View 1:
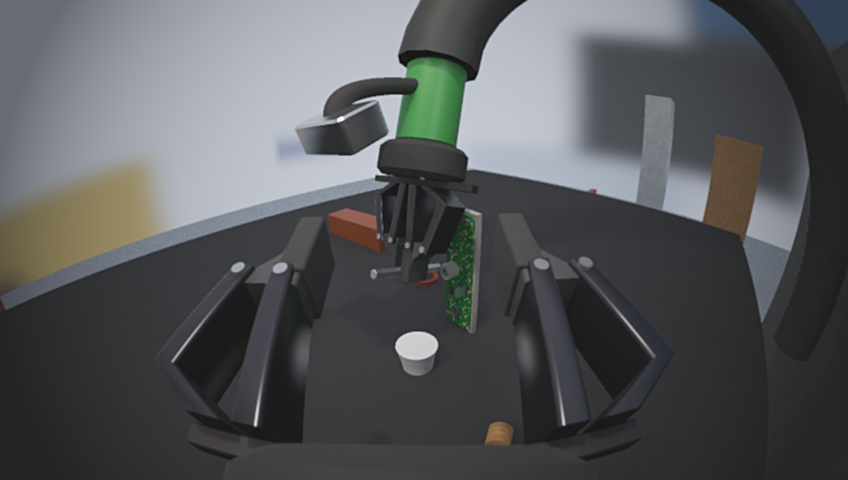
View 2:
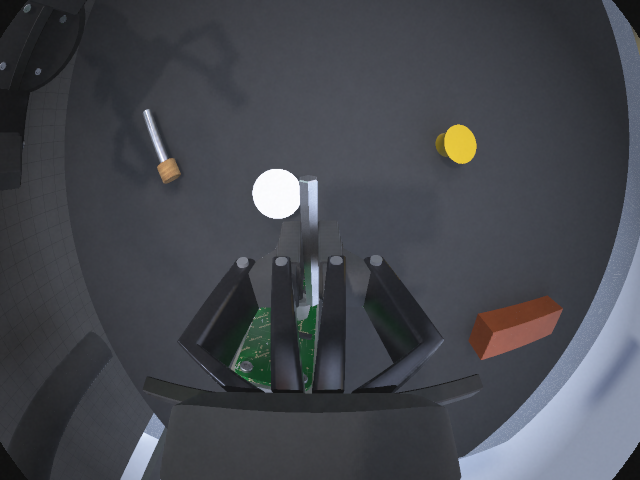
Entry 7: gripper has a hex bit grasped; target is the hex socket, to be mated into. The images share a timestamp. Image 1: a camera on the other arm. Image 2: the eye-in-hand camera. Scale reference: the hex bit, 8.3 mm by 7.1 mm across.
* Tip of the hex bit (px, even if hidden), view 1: [438, 267]
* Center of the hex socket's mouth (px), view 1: [444, 272]
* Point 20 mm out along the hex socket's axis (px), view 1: [426, 278]
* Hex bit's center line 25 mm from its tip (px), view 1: [420, 269]
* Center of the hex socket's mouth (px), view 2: [299, 298]
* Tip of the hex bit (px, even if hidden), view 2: [312, 301]
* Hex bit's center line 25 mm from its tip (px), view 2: [311, 272]
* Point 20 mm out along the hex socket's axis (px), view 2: [305, 270]
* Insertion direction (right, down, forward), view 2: [-0.22, 0.92, 0.33]
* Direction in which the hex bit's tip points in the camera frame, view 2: [0.00, 0.80, 0.60]
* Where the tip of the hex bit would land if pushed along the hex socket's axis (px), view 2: [312, 303]
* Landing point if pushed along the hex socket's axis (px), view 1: [439, 267]
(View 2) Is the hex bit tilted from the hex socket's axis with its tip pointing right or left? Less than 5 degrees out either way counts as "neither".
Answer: Right
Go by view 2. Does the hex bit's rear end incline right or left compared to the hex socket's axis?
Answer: Left
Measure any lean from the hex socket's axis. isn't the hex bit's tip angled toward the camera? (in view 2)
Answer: no
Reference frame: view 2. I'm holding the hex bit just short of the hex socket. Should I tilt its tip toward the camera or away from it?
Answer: Toward the camera.
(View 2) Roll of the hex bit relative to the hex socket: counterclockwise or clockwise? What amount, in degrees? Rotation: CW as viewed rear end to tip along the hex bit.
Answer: Unclear from this view: probably between 3 degrees clockwise and 27 degrees counterclockwise. I'd look again from closer, or from another side.
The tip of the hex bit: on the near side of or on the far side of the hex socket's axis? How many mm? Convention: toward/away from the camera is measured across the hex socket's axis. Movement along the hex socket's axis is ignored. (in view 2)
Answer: Near side, 1.4 mm
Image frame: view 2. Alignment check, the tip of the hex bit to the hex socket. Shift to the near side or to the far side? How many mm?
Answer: Far side, 1.4 mm
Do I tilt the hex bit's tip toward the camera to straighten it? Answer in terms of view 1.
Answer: Yes.
